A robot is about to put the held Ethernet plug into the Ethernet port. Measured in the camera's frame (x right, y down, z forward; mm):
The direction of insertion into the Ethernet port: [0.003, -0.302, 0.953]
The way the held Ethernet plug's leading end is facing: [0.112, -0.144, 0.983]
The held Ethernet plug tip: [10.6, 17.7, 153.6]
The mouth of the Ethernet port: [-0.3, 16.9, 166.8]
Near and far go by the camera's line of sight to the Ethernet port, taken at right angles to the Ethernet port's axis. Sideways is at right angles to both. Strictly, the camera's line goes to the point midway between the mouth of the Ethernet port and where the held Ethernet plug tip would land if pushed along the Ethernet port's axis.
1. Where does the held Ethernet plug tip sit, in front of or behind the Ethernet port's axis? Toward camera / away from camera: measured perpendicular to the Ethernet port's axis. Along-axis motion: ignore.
in front
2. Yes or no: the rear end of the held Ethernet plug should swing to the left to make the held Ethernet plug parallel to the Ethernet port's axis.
no
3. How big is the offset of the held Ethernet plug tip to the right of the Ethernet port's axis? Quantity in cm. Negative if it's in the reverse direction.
1.12
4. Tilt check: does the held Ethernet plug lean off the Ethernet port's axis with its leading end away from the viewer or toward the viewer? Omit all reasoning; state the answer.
away
